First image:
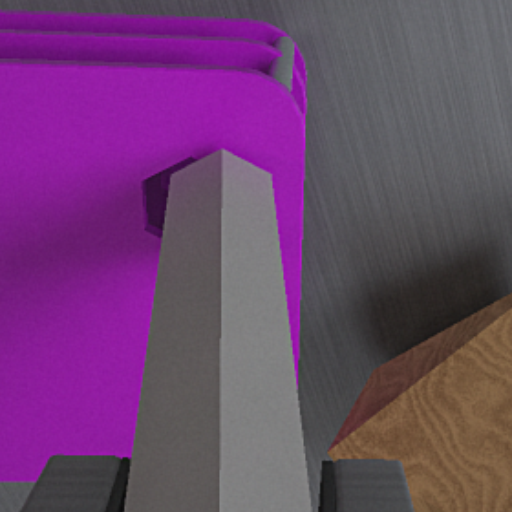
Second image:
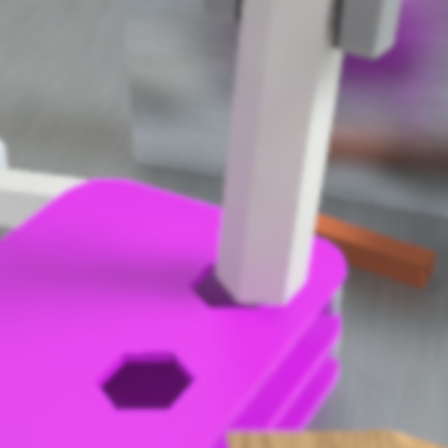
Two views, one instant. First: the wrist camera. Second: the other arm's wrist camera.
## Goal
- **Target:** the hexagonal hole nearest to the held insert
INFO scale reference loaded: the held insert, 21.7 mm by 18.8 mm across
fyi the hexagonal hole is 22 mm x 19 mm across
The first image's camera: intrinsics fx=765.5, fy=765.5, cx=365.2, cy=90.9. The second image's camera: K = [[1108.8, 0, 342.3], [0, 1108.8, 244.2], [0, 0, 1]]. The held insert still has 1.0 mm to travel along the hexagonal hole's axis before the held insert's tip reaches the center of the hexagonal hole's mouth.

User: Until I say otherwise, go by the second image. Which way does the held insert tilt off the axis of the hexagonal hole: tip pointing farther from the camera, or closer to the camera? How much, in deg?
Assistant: 3° farther

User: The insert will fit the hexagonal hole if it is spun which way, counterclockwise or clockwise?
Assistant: counterclockwise

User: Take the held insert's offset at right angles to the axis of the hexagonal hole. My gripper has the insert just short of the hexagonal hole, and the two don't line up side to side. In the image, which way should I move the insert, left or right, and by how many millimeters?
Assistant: Left, 7 mm

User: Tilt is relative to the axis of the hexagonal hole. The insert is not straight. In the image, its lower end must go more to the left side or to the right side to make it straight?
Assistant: right

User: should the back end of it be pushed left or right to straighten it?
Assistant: left
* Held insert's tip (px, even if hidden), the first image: (221, 196)
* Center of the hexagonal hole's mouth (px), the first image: (192, 206)
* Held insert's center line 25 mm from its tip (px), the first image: (220, 270)
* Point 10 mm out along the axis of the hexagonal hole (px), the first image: (184, 233)
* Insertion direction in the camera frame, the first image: [-0.06, -0.36, 0.93]
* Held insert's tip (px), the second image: (260, 281)
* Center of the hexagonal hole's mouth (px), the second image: (233, 285)
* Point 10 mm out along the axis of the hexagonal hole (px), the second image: (233, 251)
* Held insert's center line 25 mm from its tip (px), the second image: (271, 198)
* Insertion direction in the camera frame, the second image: [-0.05, 0.82, 0.57]
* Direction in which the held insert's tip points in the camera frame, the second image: [-0.15, 0.79, 0.60]
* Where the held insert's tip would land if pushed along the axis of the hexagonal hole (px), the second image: (260, 285)
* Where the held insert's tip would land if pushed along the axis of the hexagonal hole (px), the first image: (221, 193)
